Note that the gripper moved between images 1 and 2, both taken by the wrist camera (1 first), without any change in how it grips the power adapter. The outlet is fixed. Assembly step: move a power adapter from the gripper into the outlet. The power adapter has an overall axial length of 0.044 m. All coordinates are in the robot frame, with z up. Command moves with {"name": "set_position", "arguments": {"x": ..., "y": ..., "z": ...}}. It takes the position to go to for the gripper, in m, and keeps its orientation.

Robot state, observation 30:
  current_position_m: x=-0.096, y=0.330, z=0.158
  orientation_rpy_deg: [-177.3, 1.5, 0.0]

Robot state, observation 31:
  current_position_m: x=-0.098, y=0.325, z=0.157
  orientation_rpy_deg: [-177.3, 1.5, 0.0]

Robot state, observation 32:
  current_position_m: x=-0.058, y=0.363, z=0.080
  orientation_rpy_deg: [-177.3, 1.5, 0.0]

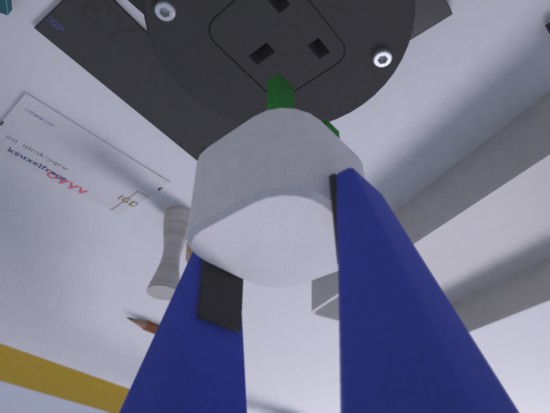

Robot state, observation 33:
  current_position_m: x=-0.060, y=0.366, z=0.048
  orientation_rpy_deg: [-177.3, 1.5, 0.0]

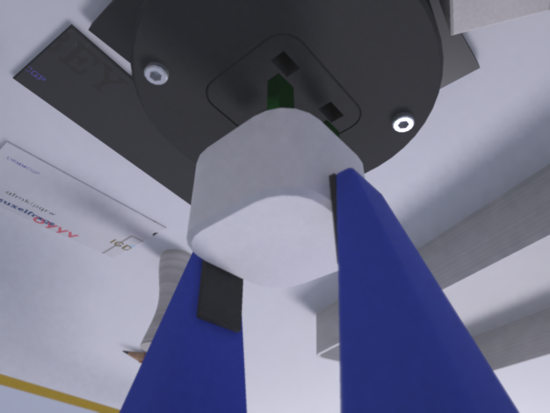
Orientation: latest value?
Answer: [-177.3, 1.5, 0.0]

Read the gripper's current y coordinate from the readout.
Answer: 0.366 m
